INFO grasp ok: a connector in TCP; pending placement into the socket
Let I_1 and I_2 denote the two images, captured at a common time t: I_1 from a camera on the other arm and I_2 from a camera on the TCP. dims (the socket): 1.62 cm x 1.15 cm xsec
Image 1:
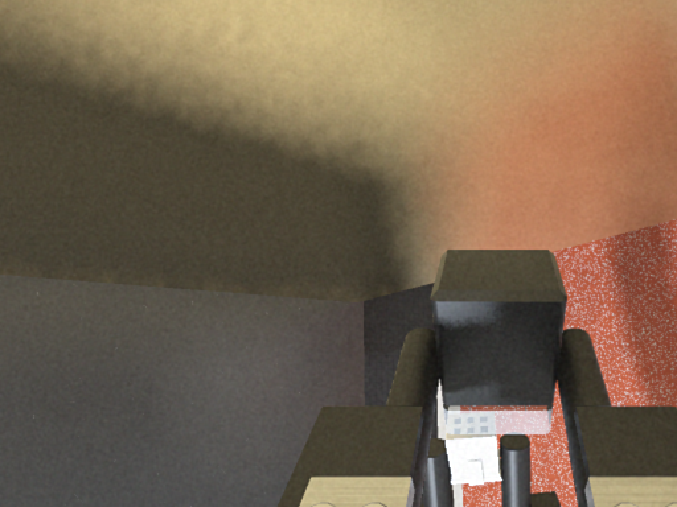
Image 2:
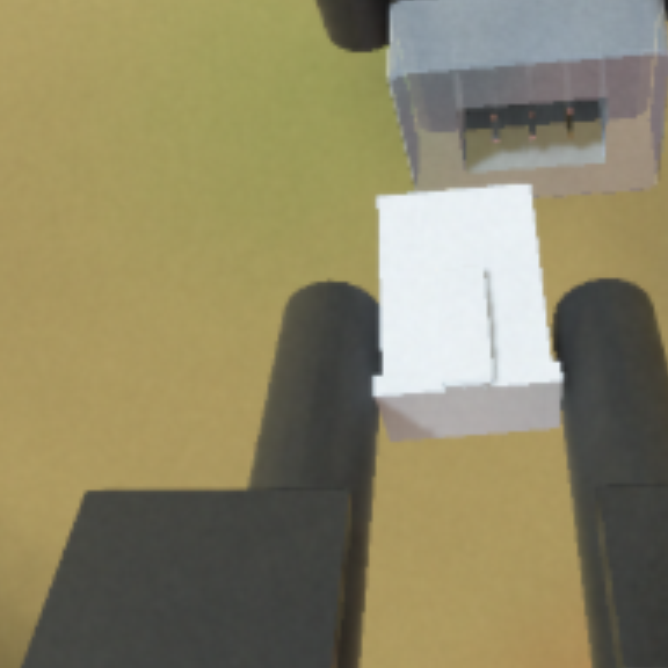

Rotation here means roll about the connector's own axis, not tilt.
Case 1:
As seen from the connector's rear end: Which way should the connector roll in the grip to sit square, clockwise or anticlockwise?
Clockwise
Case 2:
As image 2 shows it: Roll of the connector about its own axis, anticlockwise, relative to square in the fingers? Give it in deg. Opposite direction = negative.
+3
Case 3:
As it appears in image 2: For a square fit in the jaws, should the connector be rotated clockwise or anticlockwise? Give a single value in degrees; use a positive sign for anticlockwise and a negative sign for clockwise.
-3
